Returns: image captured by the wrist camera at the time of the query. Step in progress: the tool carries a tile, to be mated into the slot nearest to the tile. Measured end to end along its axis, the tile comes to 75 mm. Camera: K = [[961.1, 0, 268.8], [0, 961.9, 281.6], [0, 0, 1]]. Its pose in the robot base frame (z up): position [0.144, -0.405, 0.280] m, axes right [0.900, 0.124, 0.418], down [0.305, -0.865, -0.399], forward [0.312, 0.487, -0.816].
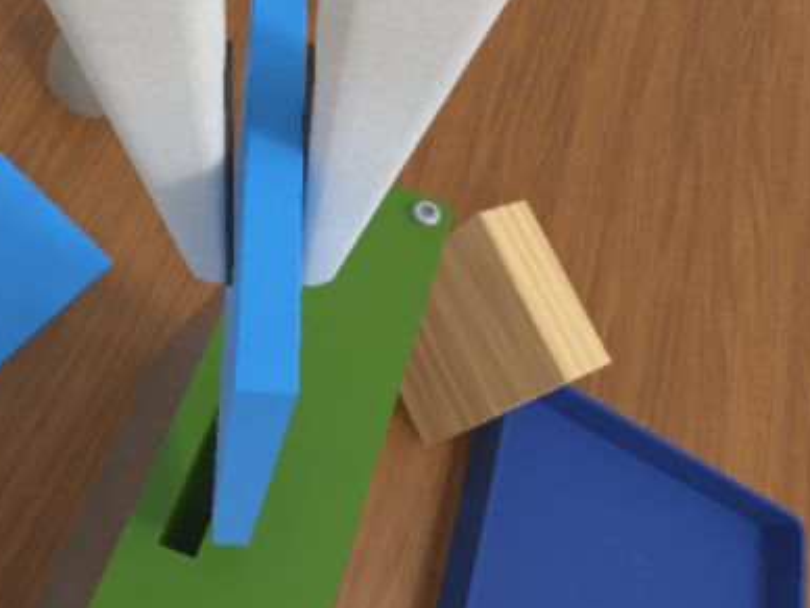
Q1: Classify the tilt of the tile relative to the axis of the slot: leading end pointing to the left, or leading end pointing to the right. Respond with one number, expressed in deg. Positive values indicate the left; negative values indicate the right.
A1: -1

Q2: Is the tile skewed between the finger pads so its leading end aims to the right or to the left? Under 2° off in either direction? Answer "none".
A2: left

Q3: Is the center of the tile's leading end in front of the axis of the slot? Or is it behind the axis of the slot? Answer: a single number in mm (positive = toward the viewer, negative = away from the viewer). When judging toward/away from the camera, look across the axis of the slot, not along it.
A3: 0.0

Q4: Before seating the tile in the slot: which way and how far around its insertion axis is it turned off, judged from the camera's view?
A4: counterclockwise 18°

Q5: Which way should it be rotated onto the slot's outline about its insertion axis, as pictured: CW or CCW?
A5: CW

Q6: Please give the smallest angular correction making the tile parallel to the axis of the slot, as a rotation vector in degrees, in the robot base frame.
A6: [-7, 2, -2]

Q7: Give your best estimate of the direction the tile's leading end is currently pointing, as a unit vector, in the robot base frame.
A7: [0.34, 0.06, -0.94]

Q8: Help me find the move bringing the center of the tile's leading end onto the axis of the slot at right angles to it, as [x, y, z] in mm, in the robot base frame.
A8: [0.1, 0.0, 0.0]

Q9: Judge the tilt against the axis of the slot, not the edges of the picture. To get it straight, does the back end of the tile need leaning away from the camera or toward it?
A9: Away from the camera

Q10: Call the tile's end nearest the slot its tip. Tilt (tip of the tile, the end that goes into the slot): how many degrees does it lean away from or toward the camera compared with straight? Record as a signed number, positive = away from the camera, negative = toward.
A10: 8°
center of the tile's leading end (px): [237, 392]
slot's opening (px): [231, 418]
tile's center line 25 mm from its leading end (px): [245, 336]
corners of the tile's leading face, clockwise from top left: [227, 257], [259, 259], [247, 545], [211, 543]
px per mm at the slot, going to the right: 5.6
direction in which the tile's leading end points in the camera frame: [-0.08, 0.43, 0.90]
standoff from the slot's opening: 10.6 mm
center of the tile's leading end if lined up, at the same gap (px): [237, 392]
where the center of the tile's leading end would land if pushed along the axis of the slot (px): [231, 418]
